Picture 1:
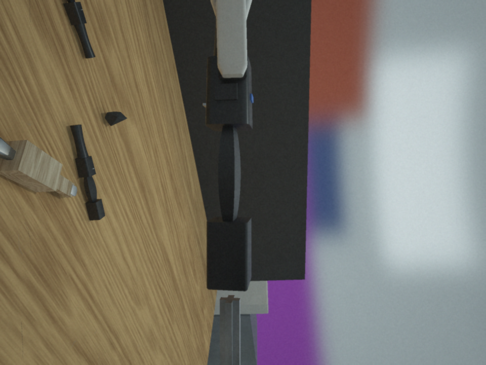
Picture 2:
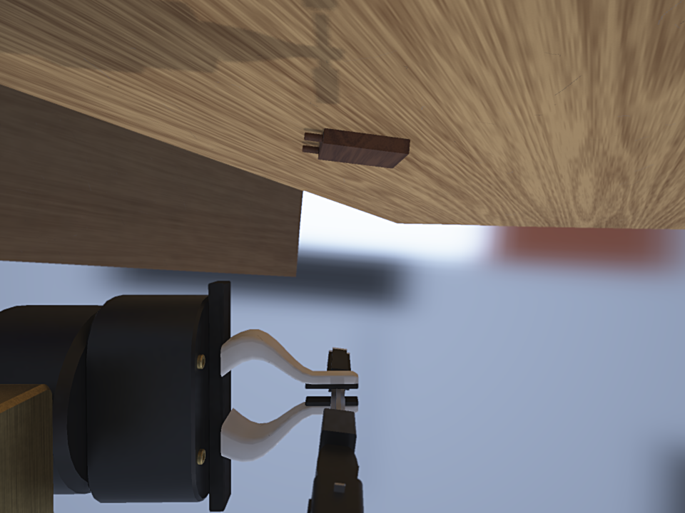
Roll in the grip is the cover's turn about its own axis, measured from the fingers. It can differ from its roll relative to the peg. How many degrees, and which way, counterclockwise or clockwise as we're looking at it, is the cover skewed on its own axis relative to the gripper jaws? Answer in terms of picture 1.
8 degrees clockwise
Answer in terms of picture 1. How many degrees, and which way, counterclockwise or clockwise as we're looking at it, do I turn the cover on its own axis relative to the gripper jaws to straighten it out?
8 degrees counterclockwise
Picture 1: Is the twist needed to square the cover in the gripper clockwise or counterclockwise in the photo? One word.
counterclockwise
